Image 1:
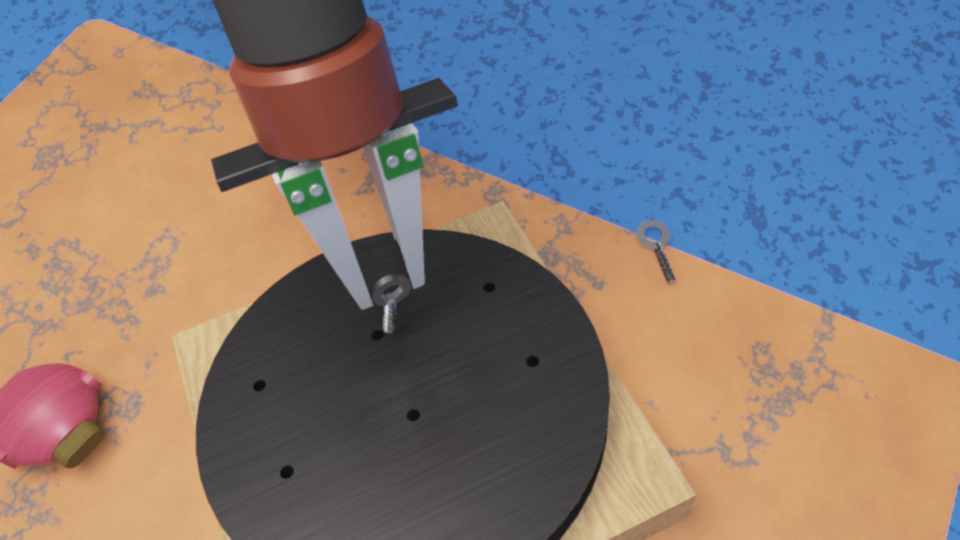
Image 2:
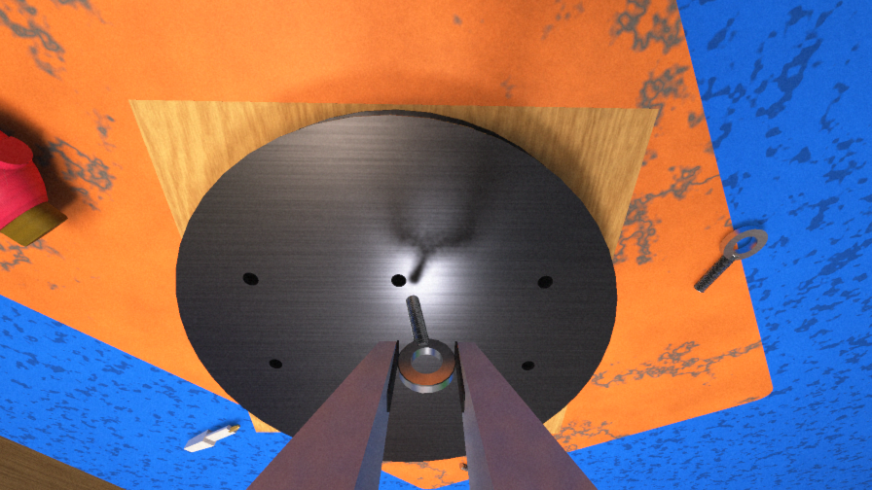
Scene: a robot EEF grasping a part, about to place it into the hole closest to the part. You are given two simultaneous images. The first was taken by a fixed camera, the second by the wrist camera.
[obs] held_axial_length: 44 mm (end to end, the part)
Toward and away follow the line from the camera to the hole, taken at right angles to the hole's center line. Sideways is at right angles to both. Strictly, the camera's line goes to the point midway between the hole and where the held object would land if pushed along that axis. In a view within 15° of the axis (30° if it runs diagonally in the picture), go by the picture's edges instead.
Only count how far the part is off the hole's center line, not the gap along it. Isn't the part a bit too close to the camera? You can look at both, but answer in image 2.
No
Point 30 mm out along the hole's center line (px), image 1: (365, 303)
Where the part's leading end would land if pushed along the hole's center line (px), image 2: (413, 289)
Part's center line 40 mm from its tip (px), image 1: (391, 282)
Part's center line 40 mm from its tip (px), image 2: (430, 378)

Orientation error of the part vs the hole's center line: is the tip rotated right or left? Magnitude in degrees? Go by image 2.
Left, 12 deg

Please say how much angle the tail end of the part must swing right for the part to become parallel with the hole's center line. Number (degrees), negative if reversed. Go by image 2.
-12
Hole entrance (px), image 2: (398, 280)
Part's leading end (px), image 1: (388, 328)
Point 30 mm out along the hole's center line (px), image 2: (390, 326)
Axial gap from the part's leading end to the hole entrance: 8.1 mm
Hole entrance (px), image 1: (377, 335)

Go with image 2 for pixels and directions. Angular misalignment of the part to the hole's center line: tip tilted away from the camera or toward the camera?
Toward
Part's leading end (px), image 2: (412, 300)
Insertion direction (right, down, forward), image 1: [0.10, 0.60, 0.79]
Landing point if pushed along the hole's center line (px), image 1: (391, 336)
